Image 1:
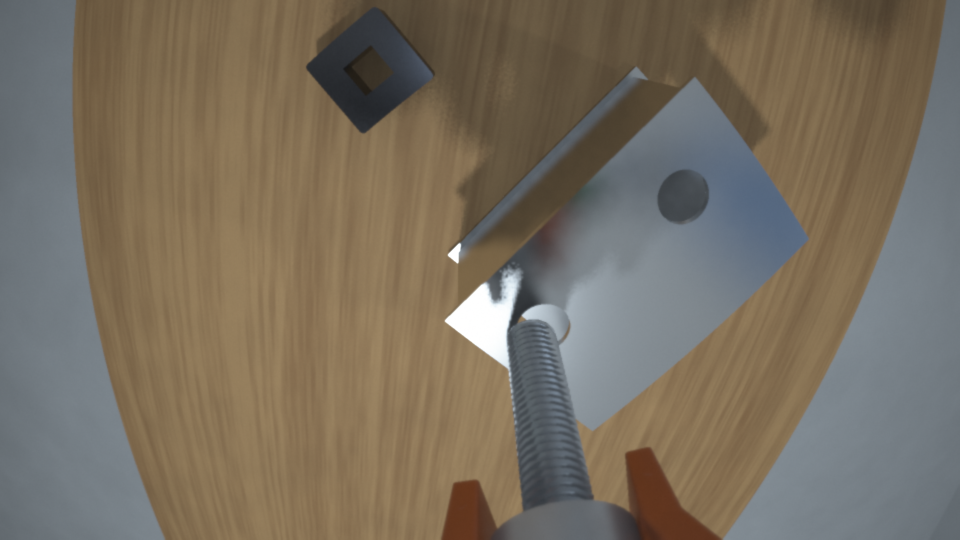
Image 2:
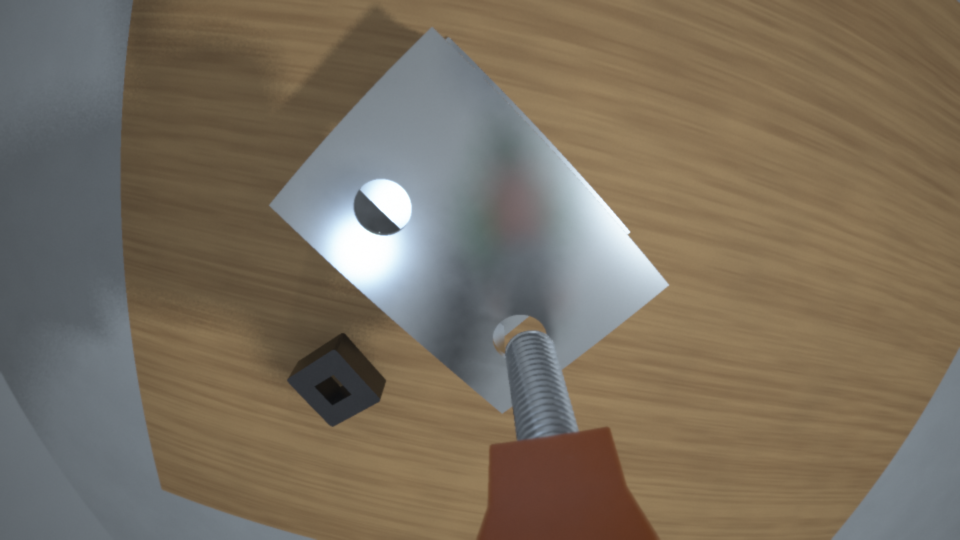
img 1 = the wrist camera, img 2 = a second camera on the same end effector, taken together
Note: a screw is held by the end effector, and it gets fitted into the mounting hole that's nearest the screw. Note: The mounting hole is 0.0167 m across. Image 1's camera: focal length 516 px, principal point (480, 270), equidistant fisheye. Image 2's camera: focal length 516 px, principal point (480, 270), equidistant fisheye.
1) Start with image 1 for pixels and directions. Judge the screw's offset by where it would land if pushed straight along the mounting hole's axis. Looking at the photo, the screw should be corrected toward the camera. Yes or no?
Yes

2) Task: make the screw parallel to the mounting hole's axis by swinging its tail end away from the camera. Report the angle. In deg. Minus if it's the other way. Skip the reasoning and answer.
-3

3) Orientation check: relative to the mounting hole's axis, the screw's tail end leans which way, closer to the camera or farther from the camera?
farther
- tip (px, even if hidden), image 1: (531, 339)
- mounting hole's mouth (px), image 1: (543, 328)
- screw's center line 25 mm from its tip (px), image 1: (540, 393)
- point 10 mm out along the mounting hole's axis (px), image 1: (548, 346)
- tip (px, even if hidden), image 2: (530, 350)
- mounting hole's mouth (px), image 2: (519, 338)
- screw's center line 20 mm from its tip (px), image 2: (538, 389)
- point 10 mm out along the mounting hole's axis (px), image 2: (521, 356)
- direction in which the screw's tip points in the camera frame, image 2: [-0.03, -0.41, 0.91]
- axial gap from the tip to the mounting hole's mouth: 1 mm
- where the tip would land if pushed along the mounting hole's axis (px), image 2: (529, 349)
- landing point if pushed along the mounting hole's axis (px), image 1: (530, 338)

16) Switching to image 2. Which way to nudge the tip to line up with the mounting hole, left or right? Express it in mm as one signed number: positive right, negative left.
-3

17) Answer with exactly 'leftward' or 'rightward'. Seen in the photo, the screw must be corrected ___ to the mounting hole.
leftward
